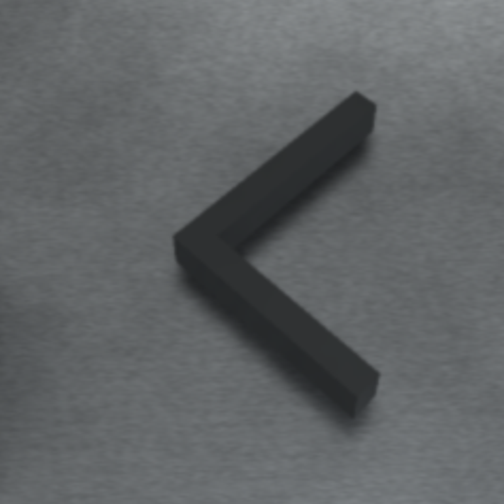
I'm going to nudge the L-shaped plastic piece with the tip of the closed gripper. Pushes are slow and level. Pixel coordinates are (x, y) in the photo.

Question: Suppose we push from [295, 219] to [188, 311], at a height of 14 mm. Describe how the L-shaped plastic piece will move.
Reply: It slides along with almost no turn.
